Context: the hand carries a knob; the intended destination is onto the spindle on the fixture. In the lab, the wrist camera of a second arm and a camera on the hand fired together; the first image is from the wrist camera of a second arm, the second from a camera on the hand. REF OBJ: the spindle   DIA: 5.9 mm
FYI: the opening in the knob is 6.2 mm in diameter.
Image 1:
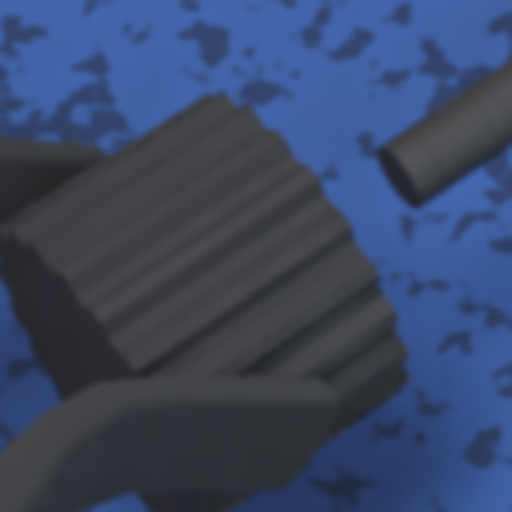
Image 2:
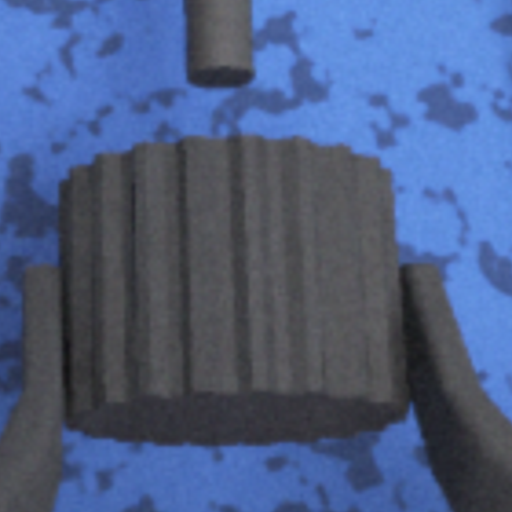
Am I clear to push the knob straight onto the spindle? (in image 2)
Yes. It's lined up and straight, so guide it straight on.
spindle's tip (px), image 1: [398, 178]
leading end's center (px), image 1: [302, 242]
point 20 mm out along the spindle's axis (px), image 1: [190, 317]
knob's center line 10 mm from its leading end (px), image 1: [197, 313]
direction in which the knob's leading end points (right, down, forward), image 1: [0.77, -0.48, 0.41]
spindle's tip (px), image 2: [220, 78]
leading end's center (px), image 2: [224, 184]
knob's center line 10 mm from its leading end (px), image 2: [229, 302]
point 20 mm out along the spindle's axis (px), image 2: [229, 310]
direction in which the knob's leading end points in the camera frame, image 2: [-0.01, -0.93, 0.36]
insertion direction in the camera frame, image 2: [-0.01, -0.93, 0.36]
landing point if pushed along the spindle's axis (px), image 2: [220, 78]
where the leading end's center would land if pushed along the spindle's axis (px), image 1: [398, 178]
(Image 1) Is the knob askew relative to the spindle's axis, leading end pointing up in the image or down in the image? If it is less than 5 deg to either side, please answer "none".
none
